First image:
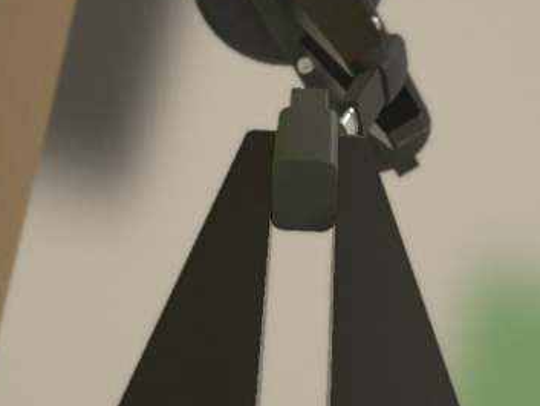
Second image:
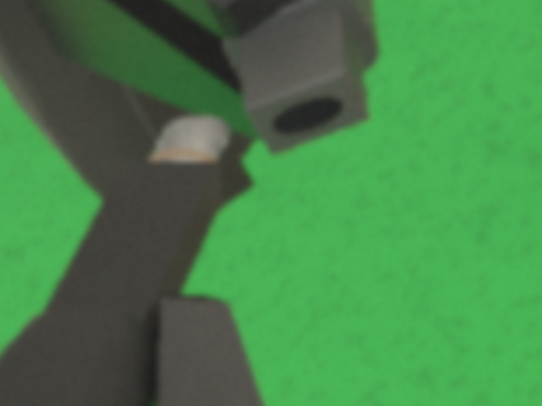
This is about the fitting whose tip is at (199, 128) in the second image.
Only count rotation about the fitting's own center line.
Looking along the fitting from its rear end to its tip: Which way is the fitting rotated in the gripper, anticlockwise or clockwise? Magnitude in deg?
anticlockwise, 14°
